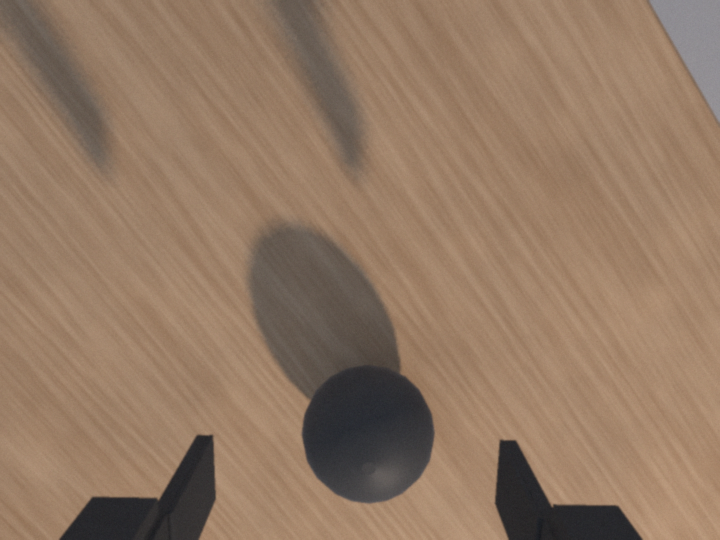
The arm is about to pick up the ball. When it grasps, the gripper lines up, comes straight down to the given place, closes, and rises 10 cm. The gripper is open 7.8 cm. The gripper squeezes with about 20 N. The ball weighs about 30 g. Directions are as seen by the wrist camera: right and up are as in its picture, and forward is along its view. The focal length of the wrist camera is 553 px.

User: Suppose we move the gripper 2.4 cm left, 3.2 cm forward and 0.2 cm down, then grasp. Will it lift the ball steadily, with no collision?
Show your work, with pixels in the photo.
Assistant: Open fingertips: (167, 438) and (400, 442)
Their height above the table: 3.2 cm
Way in: a finger hits the ball at (404, 461).
Answer: No.

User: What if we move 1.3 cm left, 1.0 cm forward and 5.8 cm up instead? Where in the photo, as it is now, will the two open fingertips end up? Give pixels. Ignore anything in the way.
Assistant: (179, 258) and (444, 263)

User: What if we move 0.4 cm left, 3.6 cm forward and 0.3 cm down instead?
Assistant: (229, 438) and (457, 441)

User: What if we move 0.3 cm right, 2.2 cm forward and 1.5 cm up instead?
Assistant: (242, 395) and (488, 399)

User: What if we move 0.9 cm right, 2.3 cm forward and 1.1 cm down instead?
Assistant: (261, 476) and (506, 480)

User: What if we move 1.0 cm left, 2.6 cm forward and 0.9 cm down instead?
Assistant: (205, 467) and (446, 471)

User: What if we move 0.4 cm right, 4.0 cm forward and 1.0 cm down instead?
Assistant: (256, 455) and (480, 458)
